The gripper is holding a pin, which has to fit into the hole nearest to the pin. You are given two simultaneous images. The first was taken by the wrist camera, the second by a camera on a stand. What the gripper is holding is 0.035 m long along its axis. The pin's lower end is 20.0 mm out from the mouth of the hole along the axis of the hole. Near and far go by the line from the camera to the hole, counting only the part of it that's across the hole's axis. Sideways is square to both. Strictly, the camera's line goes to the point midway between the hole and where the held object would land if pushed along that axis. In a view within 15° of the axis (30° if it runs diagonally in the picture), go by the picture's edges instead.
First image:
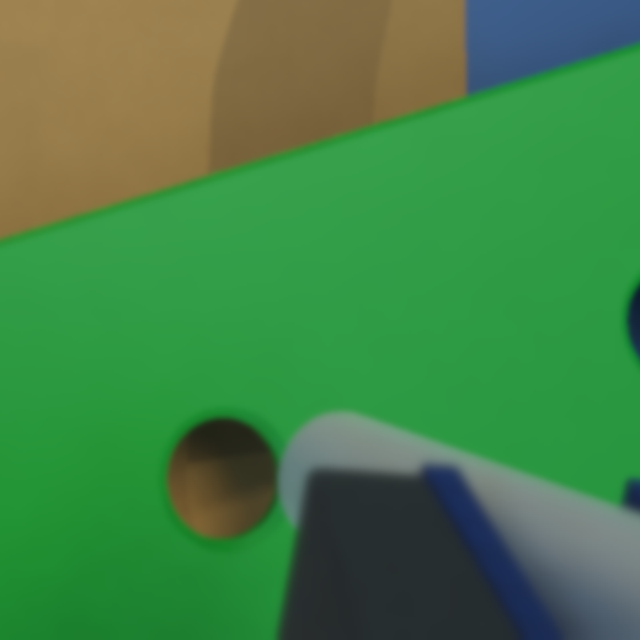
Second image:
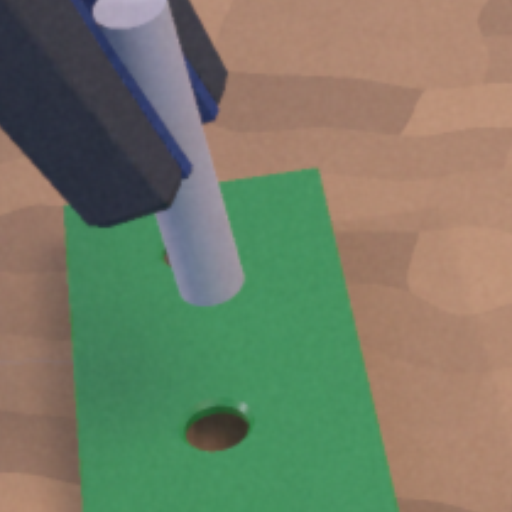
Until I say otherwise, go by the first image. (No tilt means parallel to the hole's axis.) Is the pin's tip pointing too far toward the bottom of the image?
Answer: No

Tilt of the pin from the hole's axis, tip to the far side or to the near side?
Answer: near side

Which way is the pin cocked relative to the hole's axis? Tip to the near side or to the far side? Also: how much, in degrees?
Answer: 6° to the near side

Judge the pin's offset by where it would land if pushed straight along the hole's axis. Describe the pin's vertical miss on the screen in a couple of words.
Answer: Too far up
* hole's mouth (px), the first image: x=227, y=479
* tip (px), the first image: x=340, y=479
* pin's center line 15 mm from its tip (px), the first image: x=481, y=540
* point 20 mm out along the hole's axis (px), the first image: x=336, y=519
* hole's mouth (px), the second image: x=216, y=424
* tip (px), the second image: x=211, y=282
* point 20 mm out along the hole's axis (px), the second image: x=193, y=280
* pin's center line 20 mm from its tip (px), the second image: x=166, y=131
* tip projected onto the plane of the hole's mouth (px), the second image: x=233, y=426
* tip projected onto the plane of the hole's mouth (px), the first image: x=231, y=445
